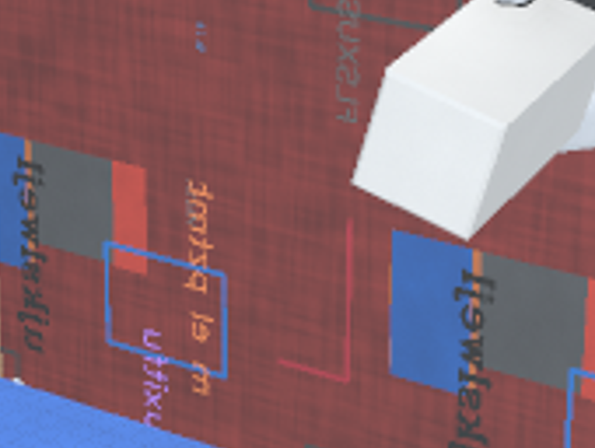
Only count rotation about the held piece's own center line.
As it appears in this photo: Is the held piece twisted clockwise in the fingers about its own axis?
Yes
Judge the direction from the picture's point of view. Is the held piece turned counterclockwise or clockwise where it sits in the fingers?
Clockwise
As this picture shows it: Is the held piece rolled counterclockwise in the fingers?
No
